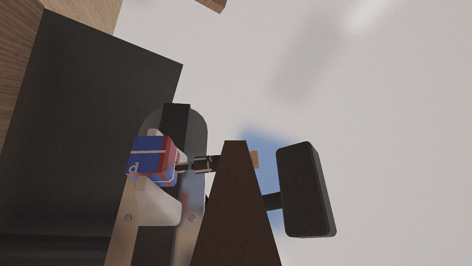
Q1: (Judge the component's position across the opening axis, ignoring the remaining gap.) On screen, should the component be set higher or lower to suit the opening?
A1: higher
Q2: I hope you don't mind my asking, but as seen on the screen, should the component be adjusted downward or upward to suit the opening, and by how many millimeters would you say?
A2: Upward, 1.1 mm
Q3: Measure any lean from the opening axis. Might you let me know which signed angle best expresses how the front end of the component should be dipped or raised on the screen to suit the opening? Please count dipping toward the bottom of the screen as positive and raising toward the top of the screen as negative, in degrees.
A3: -4°
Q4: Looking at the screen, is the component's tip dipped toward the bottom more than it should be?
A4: Yes
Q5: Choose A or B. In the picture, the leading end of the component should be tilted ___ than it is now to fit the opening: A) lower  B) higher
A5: B
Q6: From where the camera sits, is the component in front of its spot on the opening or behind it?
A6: in front
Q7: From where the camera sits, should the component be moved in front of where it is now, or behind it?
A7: behind
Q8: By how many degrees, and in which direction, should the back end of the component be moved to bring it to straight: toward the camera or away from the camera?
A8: 8°, away from the camera
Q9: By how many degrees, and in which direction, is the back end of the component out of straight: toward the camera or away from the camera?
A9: 8°, toward the camera
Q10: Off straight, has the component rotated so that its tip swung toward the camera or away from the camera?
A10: Away from the camera
